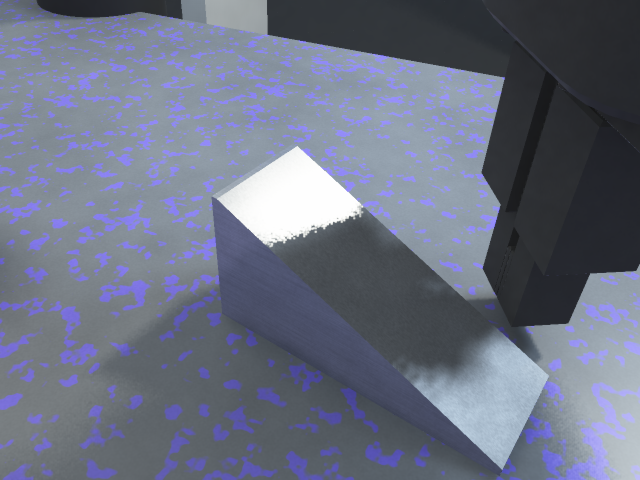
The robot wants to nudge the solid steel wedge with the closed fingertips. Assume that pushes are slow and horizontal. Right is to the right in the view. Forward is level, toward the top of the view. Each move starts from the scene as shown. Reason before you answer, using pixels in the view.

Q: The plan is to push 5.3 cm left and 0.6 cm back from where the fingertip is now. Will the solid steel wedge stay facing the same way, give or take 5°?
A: Center of mass: (342, 290)
Path: (523, 295) to (359, 304)
The line of the push goes through the center of mass.
The fingertip meets that side 48° from head-on, so it slides along it, and the force ends up left of the center of mass.
That turns it clockwise.
Answer: No

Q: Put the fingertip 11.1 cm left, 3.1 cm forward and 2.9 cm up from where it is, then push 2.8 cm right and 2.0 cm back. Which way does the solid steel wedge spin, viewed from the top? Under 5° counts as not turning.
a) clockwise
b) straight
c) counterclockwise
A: Center of mass: (342, 290)
Path: (184, 155) to (266, 192)
The line of the push goes through the center of mass.
That leaves almost no lever to turn it.
Answer: b
